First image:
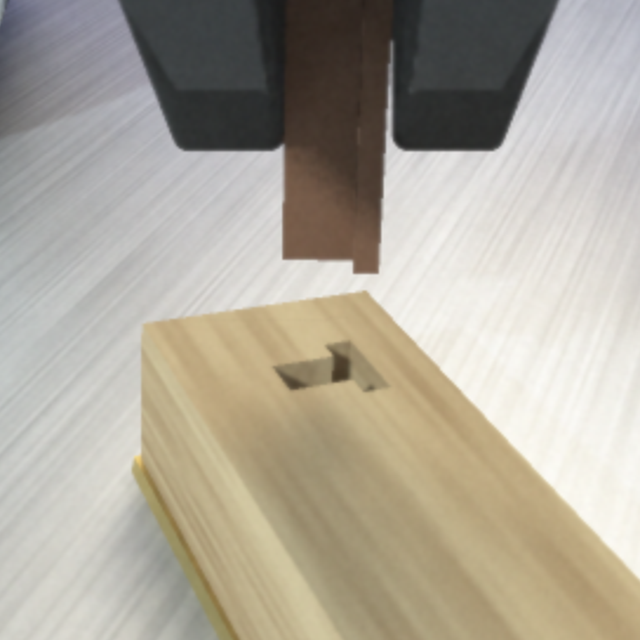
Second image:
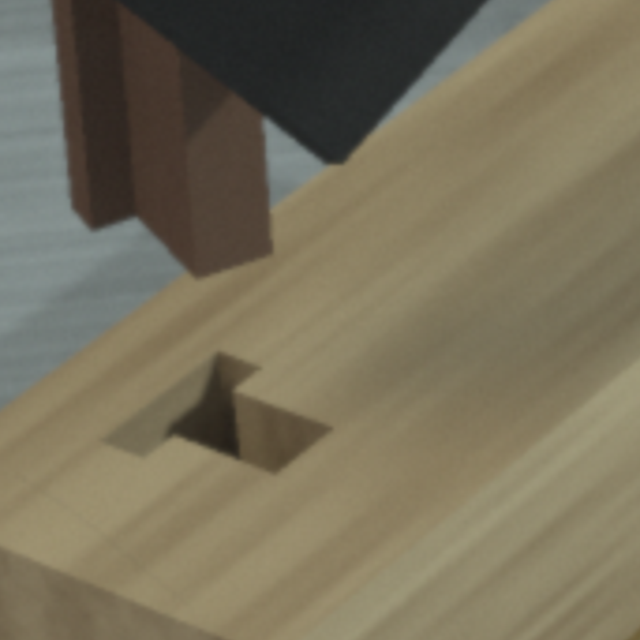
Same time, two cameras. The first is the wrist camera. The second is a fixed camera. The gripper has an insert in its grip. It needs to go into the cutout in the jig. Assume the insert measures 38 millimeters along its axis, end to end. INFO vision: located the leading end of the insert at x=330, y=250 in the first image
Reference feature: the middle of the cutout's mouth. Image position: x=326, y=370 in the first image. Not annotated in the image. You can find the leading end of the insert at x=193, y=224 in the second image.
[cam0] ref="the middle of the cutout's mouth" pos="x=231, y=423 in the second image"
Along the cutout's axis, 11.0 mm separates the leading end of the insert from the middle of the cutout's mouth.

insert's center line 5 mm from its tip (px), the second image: x=185, y=126
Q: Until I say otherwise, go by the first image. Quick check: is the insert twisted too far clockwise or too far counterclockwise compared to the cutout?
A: clockwise
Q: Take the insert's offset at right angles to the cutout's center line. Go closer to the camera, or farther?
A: Closer.
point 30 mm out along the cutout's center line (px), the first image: x=350, y=33
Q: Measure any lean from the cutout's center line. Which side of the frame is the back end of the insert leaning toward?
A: Left
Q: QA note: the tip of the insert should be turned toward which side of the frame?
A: Left
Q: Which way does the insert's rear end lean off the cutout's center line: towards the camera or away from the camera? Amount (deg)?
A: 1° towards
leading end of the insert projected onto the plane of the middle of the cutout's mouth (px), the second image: x=217, y=433
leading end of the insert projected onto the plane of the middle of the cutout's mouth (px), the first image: x=322, y=365
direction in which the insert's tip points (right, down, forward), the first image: [-0.03, 0.89, 0.46]
